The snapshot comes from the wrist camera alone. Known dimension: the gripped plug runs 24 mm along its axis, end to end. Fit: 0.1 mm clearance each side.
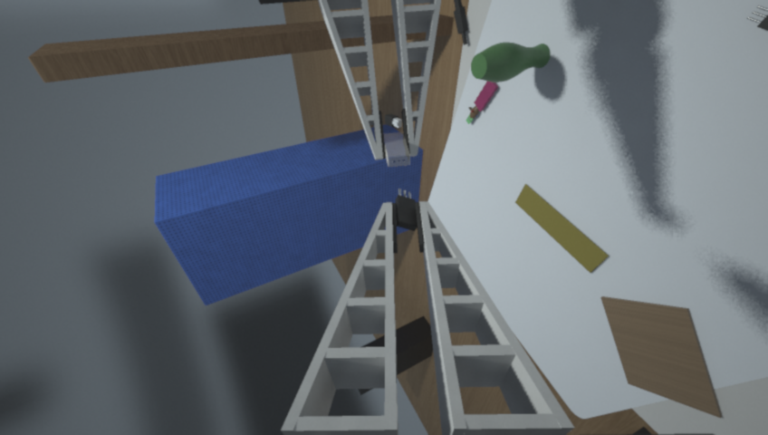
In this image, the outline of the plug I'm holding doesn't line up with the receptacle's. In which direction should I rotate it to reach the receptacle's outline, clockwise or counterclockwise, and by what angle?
Counterclockwise, 24°.

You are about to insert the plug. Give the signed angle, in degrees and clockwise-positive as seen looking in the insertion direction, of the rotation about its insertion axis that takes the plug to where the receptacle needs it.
-24°

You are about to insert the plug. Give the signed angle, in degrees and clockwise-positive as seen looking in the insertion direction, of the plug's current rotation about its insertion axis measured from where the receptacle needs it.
+24°

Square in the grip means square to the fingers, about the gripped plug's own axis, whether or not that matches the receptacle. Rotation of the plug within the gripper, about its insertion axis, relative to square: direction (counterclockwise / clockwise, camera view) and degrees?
clockwise, 24°

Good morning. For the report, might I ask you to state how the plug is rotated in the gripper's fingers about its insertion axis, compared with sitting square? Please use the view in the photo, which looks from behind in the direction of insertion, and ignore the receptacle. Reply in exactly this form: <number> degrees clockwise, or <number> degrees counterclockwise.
24 degrees clockwise

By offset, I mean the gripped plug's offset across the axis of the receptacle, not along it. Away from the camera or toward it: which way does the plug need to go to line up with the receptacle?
toward

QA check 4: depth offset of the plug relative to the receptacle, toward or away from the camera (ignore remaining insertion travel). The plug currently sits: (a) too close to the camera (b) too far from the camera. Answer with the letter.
b

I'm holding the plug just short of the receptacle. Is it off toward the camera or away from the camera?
It's off away from the camera.

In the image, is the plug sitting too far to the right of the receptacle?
No

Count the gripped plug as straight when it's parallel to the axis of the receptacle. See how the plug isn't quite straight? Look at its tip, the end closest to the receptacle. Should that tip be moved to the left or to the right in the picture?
Left

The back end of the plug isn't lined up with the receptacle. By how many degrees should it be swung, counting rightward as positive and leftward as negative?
+6°
